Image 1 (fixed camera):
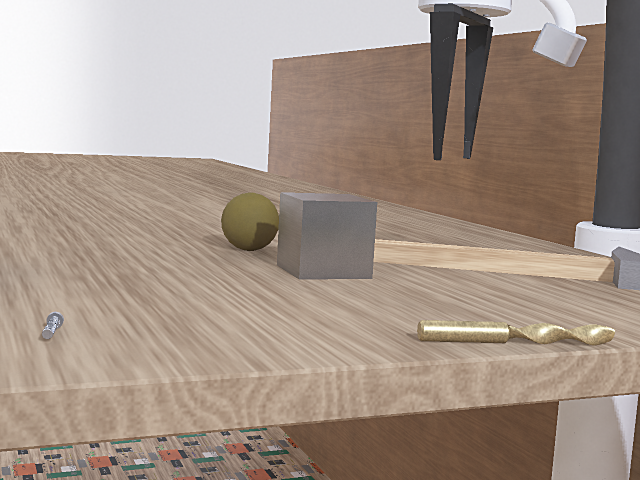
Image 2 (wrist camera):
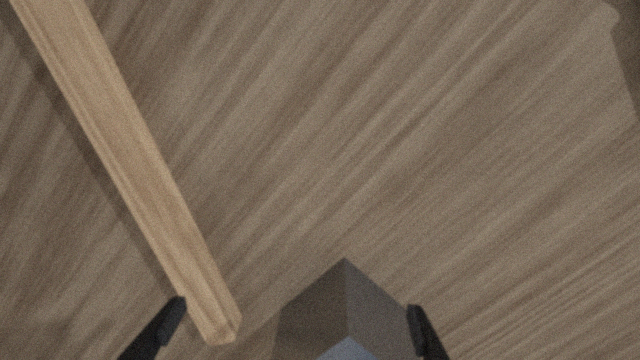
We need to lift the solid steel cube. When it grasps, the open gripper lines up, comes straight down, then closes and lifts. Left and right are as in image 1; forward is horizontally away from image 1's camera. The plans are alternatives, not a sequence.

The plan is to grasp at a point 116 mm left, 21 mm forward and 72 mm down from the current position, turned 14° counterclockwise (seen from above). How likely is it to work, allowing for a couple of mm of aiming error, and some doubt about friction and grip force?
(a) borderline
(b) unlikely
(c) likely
b

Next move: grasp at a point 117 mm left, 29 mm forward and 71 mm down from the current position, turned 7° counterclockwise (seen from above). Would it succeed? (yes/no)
no
